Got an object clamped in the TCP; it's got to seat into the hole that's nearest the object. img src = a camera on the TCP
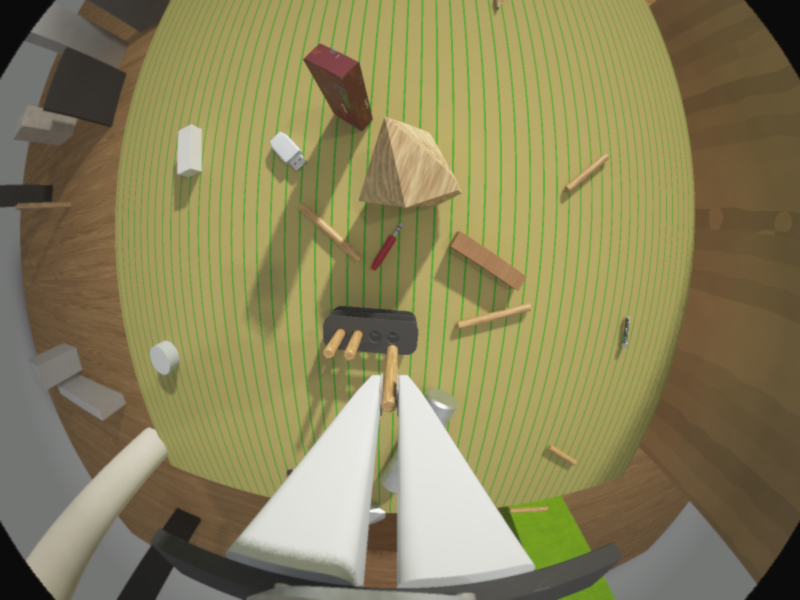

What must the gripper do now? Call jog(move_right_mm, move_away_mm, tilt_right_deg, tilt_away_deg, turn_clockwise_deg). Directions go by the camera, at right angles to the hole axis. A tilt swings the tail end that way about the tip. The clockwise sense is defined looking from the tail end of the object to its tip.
jog(-0.4, 0.1, 0, 0, 0)
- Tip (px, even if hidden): (392, 349)
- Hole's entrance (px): (392, 338)
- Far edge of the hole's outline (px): (392, 343)
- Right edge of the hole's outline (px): (398, 338)
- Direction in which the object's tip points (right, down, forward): [0.00, -0.21, 0.98]
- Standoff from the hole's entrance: 23.9 mm
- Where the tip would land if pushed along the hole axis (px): (393, 338)
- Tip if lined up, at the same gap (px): (391, 350)
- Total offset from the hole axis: 0.4 mm
